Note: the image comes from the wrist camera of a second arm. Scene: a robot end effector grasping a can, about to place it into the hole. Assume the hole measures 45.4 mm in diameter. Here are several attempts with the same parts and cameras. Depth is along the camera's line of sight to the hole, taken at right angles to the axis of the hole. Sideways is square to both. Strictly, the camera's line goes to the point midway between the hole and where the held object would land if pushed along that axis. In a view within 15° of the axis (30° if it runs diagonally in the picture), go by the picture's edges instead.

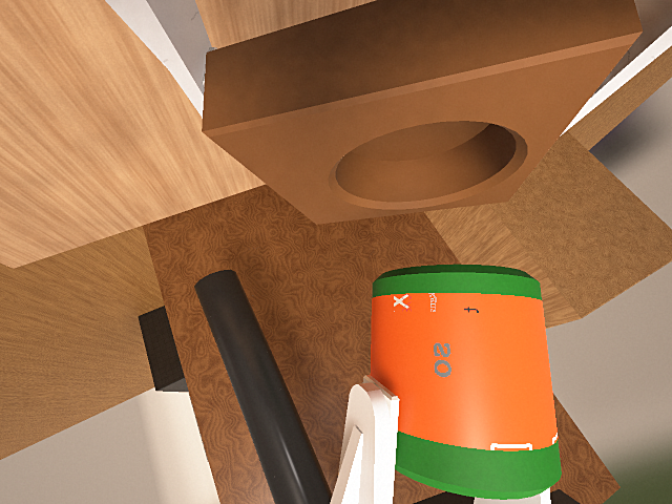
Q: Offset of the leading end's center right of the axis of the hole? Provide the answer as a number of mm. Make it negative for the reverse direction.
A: 4.3
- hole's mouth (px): [420, 178]
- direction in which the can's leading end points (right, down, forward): [0.05, -0.97, 0.24]

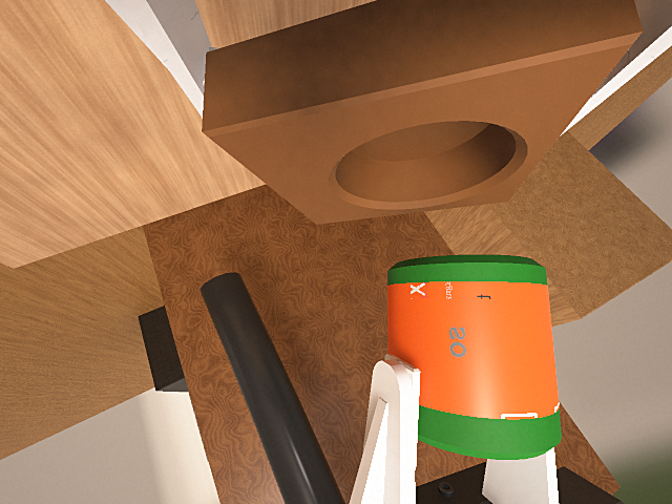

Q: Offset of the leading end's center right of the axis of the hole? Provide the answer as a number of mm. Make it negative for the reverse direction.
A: 7.4
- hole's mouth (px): [420, 178]
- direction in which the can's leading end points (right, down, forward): [0.02, -0.99, 0.17]

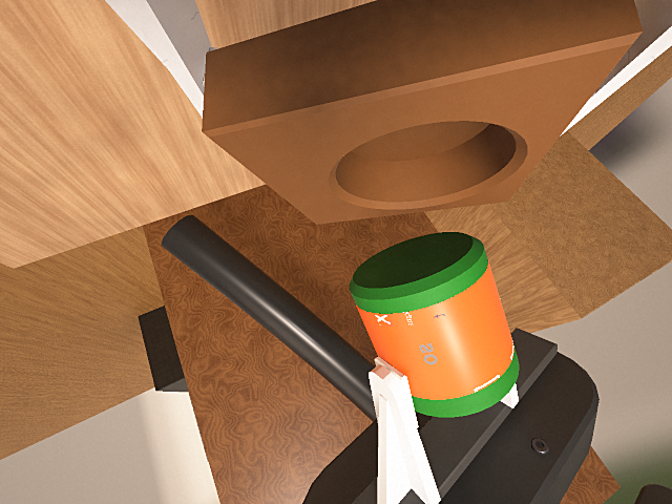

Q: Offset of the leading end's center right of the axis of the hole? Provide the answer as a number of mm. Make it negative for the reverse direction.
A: -4.9
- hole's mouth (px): [420, 178]
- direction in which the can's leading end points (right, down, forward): [-0.39, -0.89, -0.23]

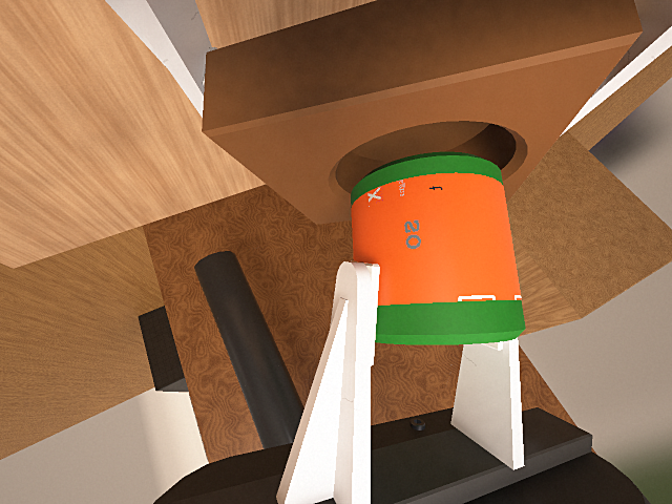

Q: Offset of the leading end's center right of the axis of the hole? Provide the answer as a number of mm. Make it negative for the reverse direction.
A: 0.0
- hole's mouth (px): [420, 178]
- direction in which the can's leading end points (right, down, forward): [-0.04, -0.98, 0.20]

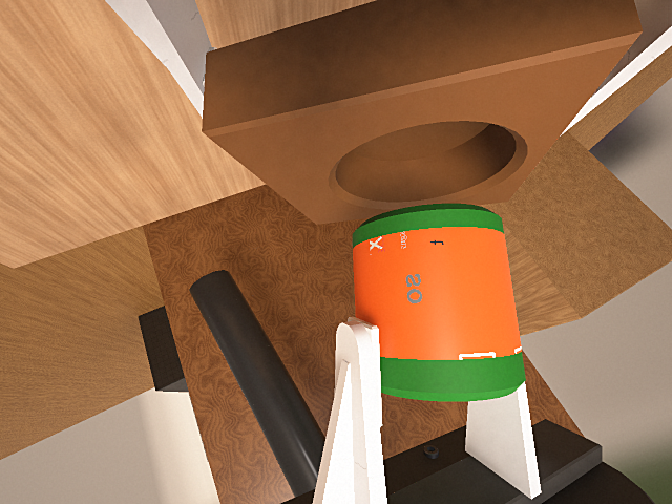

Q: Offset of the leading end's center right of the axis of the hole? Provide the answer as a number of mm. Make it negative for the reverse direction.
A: -0.7
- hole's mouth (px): [420, 178]
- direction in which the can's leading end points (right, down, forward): [-0.04, -0.98, 0.20]

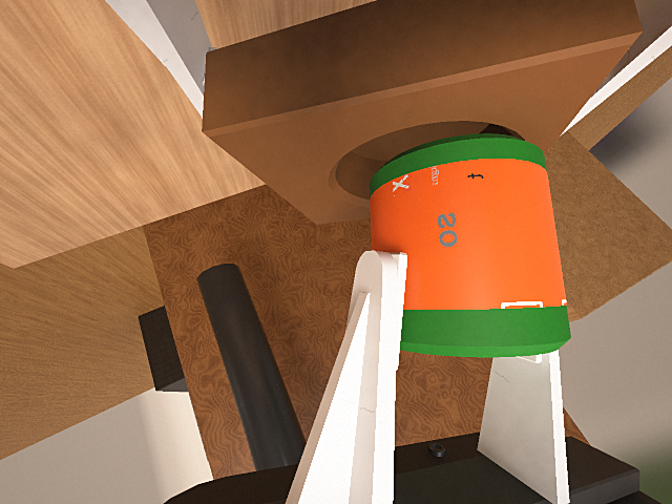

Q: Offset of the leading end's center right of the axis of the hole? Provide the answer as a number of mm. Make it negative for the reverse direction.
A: 6.8
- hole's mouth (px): [420, 178]
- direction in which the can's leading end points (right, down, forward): [-0.03, -0.99, 0.15]

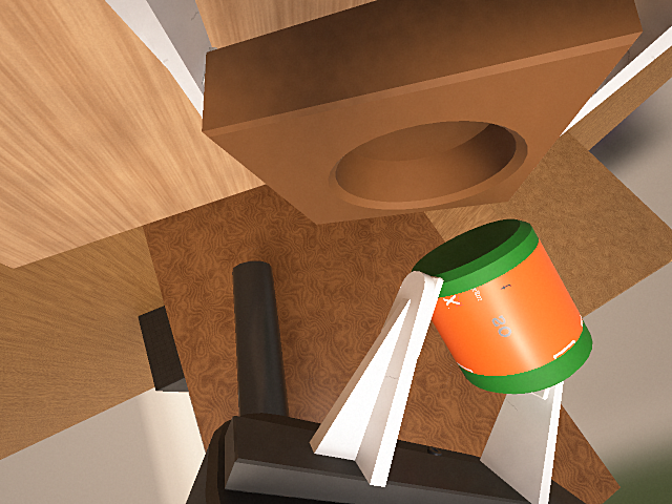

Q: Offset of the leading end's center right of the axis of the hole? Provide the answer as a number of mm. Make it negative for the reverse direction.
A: 8.9
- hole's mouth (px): [420, 178]
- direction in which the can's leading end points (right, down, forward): [-0.52, -0.85, -0.07]

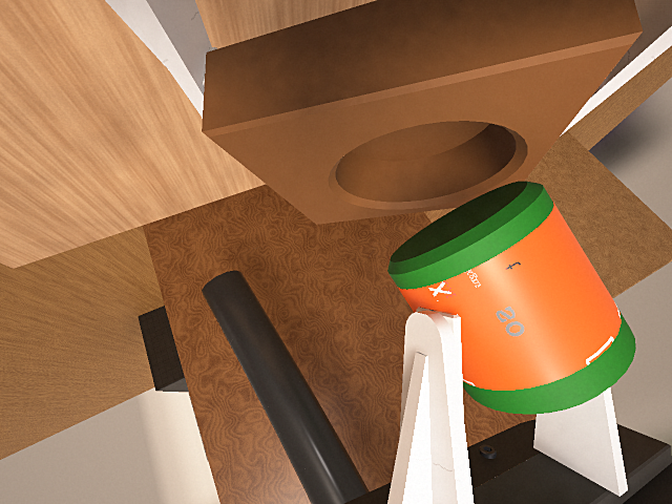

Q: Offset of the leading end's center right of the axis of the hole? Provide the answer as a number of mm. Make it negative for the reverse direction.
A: 6.2
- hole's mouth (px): [420, 178]
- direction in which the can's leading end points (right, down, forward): [-0.55, -0.83, -0.05]
